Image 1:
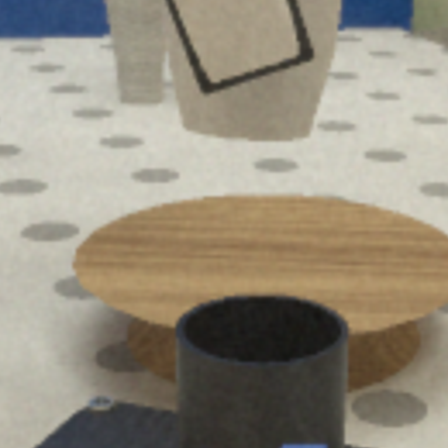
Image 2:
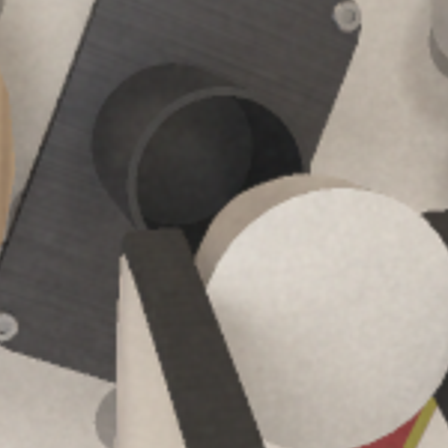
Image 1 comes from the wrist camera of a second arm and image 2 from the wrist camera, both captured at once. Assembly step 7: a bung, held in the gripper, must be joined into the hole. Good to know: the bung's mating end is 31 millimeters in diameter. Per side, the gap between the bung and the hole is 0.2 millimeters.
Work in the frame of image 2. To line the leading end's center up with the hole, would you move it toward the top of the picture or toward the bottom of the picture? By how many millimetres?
Up, 3.2 mm
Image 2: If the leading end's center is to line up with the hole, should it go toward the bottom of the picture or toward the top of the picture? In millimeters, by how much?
Up, 3.2 mm
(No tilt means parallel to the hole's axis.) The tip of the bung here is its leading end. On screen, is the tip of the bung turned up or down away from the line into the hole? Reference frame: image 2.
down
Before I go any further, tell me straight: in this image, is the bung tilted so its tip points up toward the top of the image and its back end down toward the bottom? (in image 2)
No
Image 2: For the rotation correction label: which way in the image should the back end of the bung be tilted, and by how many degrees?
Right, 6°
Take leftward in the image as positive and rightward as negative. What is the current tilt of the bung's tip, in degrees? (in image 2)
-6°
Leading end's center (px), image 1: x=246, y=130
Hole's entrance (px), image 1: x=262, y=327
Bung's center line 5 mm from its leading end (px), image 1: x=247, y=103
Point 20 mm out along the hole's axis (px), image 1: x=263, y=233
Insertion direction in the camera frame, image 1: [-0.06, 0.90, 0.43]
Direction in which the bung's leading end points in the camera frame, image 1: [-0.09, 0.94, 0.32]
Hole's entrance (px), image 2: x=221, y=182
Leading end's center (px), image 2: x=279, y=262
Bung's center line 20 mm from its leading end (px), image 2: x=312, y=300
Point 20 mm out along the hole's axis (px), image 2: x=255, y=208
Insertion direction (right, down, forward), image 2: [-0.05, -0.26, 0.97]
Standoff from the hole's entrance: 39.5 mm
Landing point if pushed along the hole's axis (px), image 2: x=208, y=200
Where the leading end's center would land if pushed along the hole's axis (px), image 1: x=247, y=322
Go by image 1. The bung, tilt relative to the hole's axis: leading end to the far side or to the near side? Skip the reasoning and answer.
Near side
